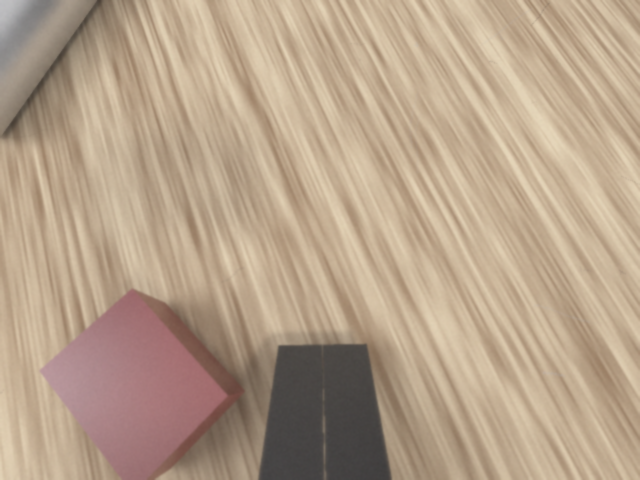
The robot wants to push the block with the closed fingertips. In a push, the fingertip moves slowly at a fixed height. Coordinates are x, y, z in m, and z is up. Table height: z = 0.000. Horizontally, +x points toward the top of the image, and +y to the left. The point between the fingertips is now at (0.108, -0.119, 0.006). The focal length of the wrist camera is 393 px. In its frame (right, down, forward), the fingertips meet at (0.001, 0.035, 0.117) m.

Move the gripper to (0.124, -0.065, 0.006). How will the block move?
It slides, and turns counterclockwise by about 35° (seen from above).

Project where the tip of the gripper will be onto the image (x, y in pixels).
(149, 302)

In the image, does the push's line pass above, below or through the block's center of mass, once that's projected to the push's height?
Above it
